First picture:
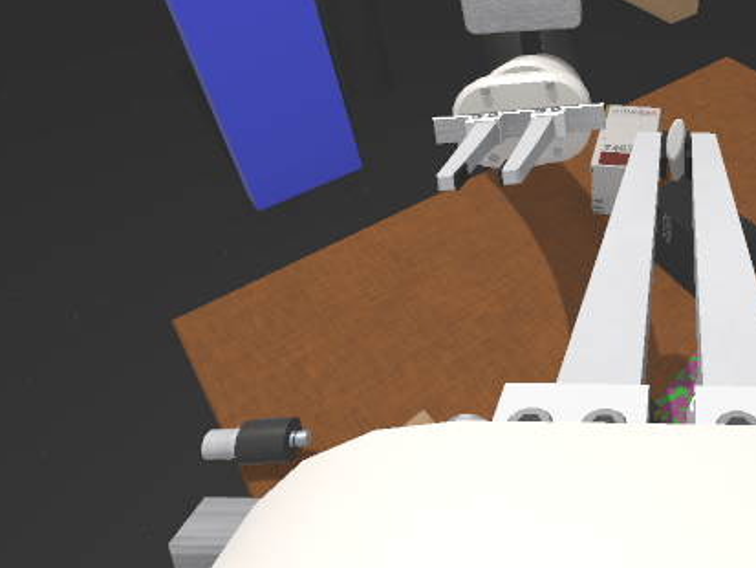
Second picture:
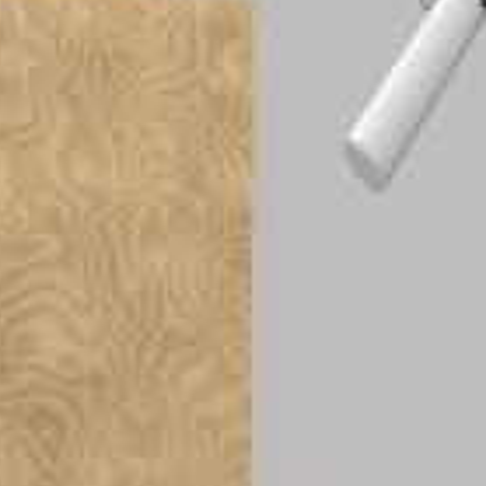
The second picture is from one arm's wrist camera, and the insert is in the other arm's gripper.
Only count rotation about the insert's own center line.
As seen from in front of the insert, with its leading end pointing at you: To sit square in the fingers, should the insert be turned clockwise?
Yes

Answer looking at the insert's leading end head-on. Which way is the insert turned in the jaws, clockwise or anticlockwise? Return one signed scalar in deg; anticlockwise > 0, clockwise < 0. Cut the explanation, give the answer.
9
